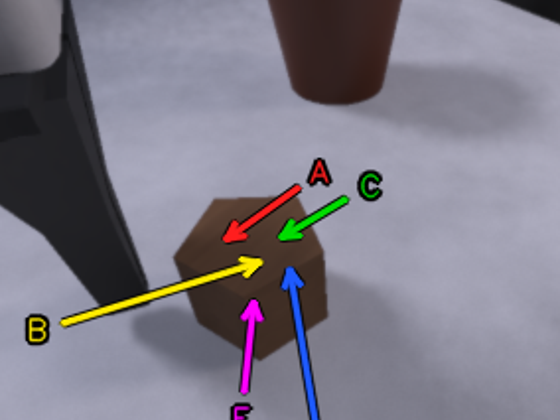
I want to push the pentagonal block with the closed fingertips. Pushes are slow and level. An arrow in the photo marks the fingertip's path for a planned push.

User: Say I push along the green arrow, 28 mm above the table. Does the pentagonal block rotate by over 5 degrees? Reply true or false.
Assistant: false
